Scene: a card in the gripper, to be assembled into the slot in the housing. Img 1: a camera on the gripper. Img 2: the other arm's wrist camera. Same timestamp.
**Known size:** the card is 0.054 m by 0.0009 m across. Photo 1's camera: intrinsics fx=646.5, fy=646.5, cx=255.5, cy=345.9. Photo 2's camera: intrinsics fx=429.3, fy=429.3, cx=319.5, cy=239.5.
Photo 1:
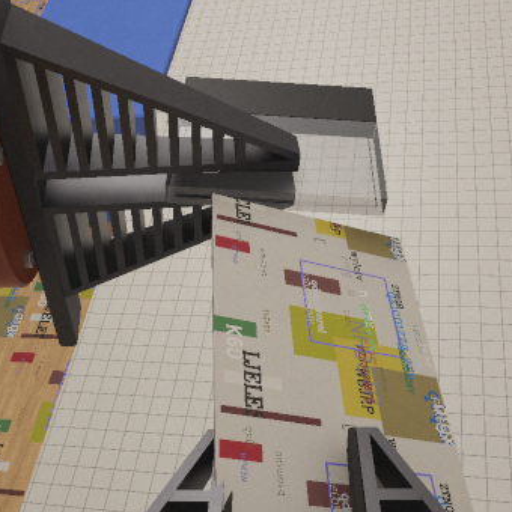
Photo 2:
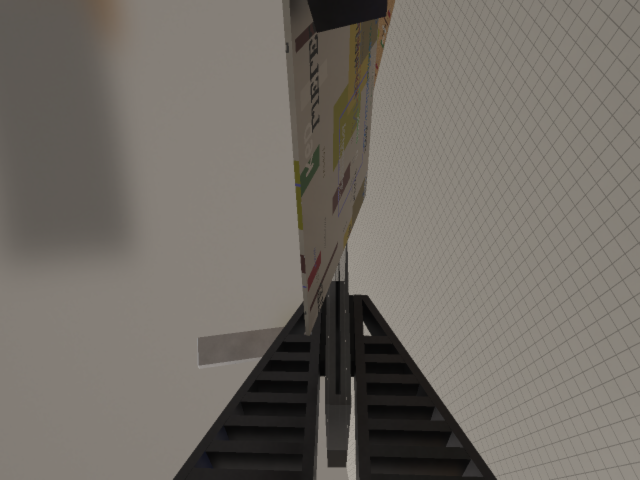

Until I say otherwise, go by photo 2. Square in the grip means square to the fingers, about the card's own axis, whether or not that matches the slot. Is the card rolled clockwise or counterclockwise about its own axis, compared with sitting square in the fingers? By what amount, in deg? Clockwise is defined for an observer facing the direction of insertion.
clockwise, 22°
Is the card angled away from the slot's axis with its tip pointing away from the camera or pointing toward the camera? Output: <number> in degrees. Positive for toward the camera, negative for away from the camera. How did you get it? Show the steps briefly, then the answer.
If it were straight, the card would be seen about 39° from end-on
It's seen about 44° from end-on
Its tail end leans 44 - 39 = 5° away from the camera, so its tip points toward the camera
Answer: 5
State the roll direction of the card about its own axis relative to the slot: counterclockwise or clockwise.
clockwise
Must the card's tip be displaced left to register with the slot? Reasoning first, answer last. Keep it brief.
Tip at (340, 254), slot at (337, 292)
Gap along the axis ≈ 5.0 mm
Pushed straight in, it lands at (340, 265)
Its miss has a component of 2.4 px right
Scale that way ≈ 3.67 px/mm
Offset = 2.4 / 3.67 = 0.7 mm
Answer: yes
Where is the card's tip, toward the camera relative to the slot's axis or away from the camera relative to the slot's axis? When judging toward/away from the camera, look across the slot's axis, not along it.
away
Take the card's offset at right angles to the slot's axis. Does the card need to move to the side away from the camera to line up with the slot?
No
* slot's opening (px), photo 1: (275, 201)
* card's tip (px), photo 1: (309, 217)
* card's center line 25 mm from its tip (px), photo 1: (320, 287)
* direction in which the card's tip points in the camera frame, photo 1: [-0.05, -0.79, 0.61]
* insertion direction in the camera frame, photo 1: [0.03, -0.79, 0.62]
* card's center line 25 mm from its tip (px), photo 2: (342, 179)
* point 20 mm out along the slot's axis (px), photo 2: (338, 244)
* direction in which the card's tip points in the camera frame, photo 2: [0.02, 0.72, 0.70]
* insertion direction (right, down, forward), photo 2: [0.03, 0.65, 0.76]
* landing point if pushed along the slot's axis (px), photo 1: (309, 205)
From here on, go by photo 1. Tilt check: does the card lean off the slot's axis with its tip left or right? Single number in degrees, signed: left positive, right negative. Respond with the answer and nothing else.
5
